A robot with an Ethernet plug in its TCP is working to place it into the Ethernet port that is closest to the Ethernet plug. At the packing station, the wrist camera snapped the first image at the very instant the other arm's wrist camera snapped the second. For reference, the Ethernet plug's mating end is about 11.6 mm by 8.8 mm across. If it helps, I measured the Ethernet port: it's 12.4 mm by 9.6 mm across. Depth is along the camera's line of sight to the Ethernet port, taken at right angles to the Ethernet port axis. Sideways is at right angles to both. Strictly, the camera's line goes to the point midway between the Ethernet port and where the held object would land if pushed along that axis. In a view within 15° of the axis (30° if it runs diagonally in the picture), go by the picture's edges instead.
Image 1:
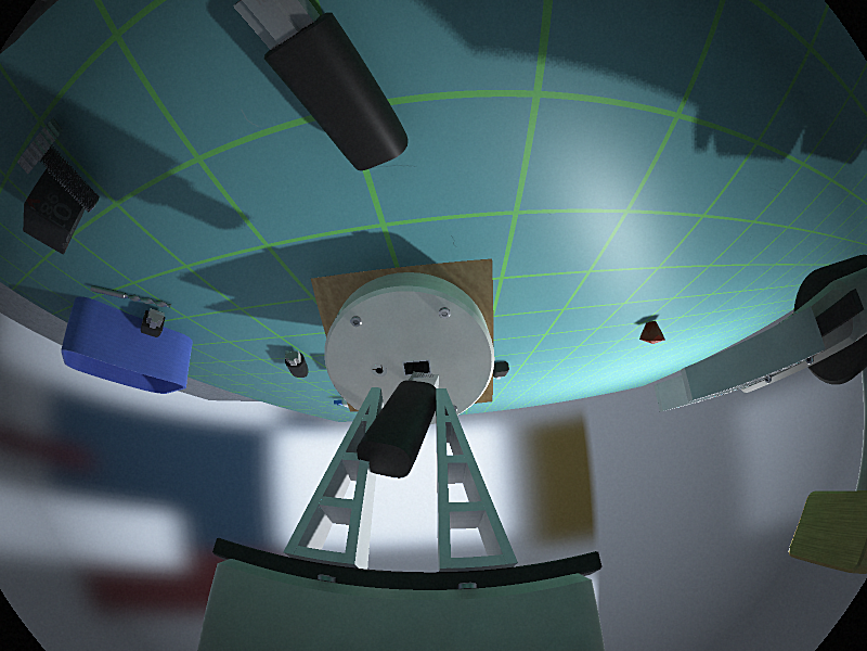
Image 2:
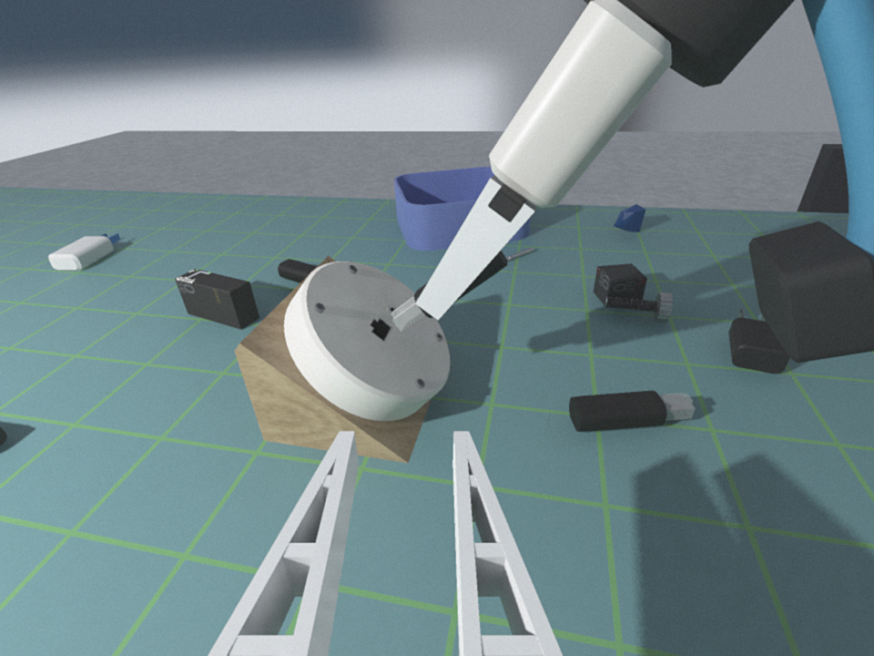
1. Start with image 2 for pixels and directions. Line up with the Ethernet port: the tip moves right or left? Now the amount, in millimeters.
3.7 mm left
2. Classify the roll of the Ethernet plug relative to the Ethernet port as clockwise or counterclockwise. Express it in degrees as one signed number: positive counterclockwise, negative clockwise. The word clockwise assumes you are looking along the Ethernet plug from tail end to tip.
-6
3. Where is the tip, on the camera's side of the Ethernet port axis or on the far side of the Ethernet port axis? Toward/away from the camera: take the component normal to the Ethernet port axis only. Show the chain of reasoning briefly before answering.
Image 2: tip at (399, 322), Ethernet port at (381, 329)
Image 1: tip at (426, 379), Ethernet port at (416, 367)
Let g be the gap along the axis, d the offset away from image 2's camera, and s the offset to the right in image 2
s ≈ 3.7 mm
In image 2 it looks 8.1 mm out along the axis: 0.79 g + 0.62 d - 0.01 s = 8.1
In image 1 it looks 4.5 mm across the axis (right is positive): -1.0 d - 0.03 s = 4.5
Solving: g = 13.9 mm, d = -4.6 mm
Answer: camera's side
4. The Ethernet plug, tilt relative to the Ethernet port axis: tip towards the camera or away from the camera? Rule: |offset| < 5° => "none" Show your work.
If it were straight, the Ethernet plug would be seen about 54° from end-on
It's seen about 68° from end-on
Its tail end leans 68 - 54 = 14° away from the camera, so its tip points towards the camera
Answer: towards
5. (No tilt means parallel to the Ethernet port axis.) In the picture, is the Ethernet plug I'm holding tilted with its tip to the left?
Yes
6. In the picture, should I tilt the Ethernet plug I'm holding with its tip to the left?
No
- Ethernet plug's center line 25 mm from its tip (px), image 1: (411, 407)
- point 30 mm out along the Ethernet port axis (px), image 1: (415, 409)
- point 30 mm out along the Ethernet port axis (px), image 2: (416, 291)
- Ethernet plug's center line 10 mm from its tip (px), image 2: (415, 310)
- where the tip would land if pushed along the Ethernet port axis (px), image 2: (383, 338)
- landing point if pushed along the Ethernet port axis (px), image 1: (426, 361)
